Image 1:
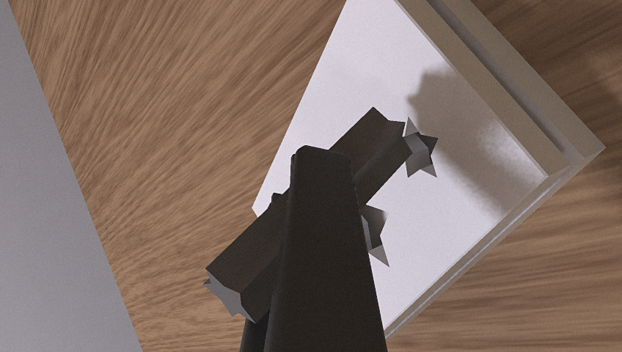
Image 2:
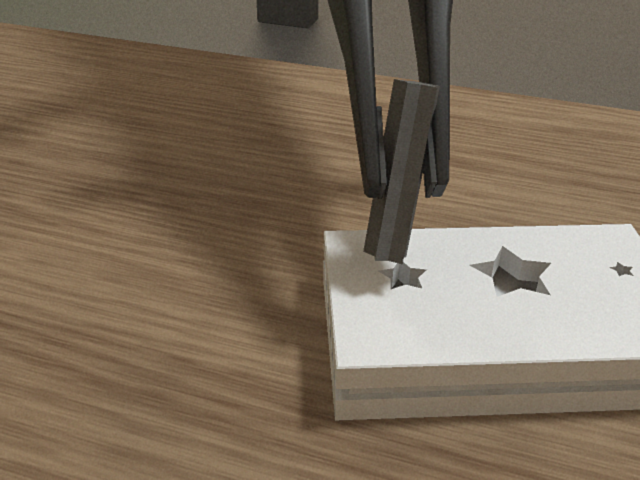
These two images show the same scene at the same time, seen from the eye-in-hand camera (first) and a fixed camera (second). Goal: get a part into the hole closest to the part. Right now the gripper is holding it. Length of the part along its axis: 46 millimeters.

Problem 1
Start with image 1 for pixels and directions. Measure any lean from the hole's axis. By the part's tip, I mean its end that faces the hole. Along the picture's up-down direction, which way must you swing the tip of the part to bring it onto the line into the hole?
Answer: Downward
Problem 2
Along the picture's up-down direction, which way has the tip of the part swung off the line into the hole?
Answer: Upward
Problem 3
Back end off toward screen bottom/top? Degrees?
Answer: Toward screen bottom, 21°
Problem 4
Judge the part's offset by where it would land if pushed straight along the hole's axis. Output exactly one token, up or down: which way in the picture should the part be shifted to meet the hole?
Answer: down
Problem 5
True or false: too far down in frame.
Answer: False
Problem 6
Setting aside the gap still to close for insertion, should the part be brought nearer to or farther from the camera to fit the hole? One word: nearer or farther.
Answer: farther
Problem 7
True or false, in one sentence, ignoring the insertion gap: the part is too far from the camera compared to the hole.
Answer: False, it is not too far from the camera.
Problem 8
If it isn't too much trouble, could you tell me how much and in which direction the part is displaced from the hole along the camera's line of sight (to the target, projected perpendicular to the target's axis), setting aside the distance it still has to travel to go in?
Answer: 4.0 mm toward the camera
